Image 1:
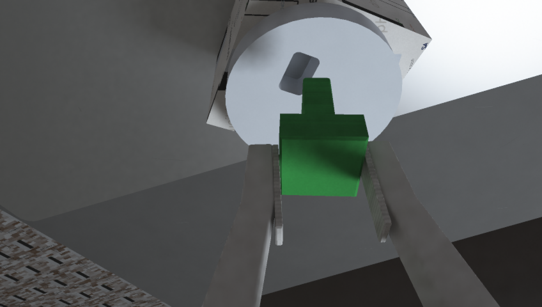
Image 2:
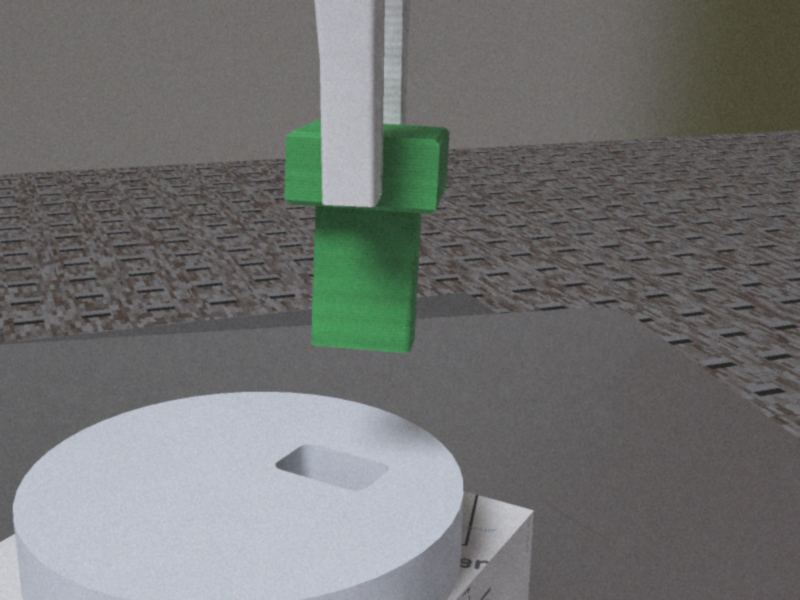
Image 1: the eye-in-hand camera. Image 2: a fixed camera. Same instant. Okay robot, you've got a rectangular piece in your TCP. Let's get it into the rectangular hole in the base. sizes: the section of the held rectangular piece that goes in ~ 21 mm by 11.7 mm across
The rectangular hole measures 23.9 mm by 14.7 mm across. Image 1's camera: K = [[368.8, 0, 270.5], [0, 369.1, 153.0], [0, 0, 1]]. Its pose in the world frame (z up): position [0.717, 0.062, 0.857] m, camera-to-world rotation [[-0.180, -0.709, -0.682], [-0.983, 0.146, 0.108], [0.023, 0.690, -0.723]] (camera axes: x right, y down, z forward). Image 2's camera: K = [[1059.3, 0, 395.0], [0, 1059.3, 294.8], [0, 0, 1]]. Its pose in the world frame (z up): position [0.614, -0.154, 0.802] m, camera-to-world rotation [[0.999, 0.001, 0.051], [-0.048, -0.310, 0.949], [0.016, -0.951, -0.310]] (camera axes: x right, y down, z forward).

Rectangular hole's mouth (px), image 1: [298, 74]
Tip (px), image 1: [315, 98]
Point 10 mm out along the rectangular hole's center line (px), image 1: [300, 85]
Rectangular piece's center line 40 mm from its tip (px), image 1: [319, 160]
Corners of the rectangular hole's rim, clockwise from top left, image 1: [295, 50], [321, 59], [301, 96], [277, 88]
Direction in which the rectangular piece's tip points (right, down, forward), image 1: [0.05, -0.67, 0.74]
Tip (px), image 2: [363, 341]
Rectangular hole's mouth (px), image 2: [331, 466]
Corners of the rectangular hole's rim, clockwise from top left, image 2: [269, 466], [306, 442], [393, 466], [360, 493]
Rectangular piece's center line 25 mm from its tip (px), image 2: [368, 225]
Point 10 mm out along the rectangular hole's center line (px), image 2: [331, 426]
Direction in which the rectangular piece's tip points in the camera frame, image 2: [-0.05, 0.97, 0.25]
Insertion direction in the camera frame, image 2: [-0.02, 0.95, 0.31]
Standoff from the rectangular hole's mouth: 32.5 mm
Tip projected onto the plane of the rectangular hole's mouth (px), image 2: [362, 478]
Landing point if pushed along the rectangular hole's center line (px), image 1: [308, 61]

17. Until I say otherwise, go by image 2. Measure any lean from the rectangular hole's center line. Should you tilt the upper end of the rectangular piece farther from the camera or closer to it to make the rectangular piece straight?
closer

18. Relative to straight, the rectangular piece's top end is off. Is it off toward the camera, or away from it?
away

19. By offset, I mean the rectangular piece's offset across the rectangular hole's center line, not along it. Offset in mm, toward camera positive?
5.7 mm

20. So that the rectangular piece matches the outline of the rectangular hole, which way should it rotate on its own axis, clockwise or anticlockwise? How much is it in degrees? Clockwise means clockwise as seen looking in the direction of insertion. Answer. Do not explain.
Clockwise, 23°

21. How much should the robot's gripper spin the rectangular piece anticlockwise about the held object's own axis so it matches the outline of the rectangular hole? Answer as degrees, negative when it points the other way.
-23
